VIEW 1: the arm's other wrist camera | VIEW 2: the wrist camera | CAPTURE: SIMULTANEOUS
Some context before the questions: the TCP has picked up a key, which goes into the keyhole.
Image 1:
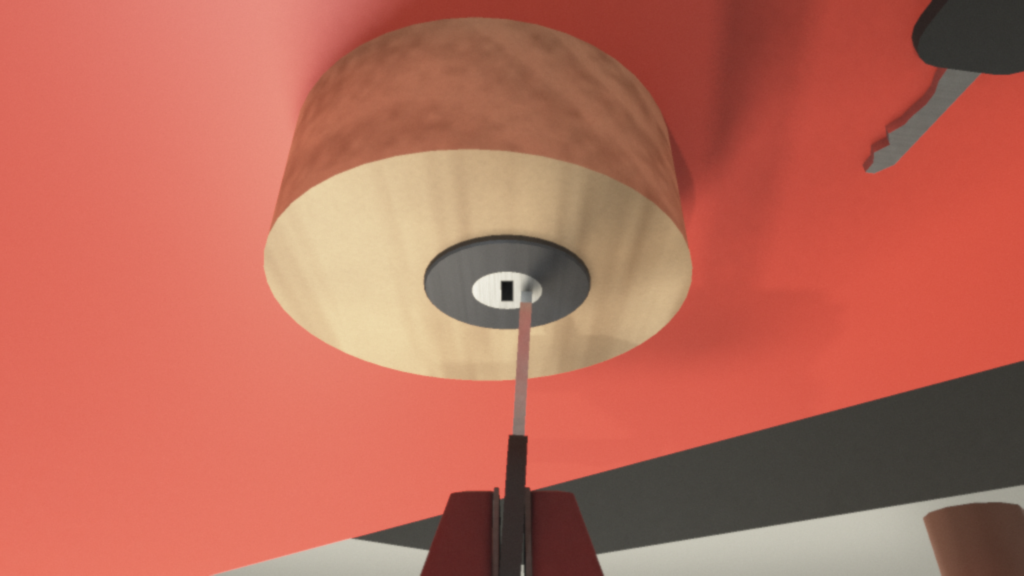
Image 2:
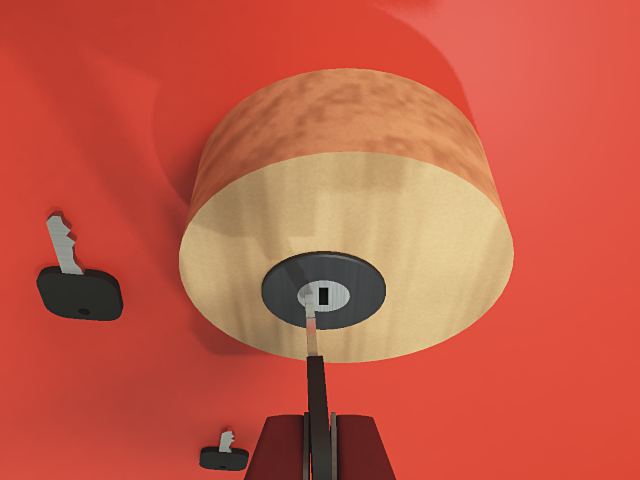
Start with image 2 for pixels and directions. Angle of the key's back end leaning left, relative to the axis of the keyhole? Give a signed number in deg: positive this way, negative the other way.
-3
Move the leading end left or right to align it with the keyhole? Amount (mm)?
3.6 mm right
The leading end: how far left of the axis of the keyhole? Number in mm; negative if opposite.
3.6
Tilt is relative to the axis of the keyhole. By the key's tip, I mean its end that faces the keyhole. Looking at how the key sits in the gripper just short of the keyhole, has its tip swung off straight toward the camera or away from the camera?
Its tip has swung 12° away from the camera.
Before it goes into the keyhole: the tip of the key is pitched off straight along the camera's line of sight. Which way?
Away from the lens
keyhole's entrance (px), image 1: [507, 291]
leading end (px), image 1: [526, 293]
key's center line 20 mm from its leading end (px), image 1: [520, 400]
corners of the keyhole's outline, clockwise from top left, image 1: [500, 280], [513, 280], [513, 301], [501, 301]
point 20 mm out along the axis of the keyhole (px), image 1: [506, 391]
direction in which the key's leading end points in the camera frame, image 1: [0.06, -0.94, 0.35]
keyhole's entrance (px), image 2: [323, 296]
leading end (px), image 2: [308, 297]
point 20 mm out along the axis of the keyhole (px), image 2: [324, 368]
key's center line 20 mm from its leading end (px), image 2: [313, 359]
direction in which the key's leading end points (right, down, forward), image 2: [-0.06, -0.59, 0.81]
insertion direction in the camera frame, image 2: [0.00, -0.74, 0.67]
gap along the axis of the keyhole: 0.4 mm
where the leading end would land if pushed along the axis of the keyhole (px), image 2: [309, 296]
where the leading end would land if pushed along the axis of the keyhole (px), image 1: [526, 291]
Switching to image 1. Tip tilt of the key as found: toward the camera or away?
As found, the tip is tilted 12° toward the camera.
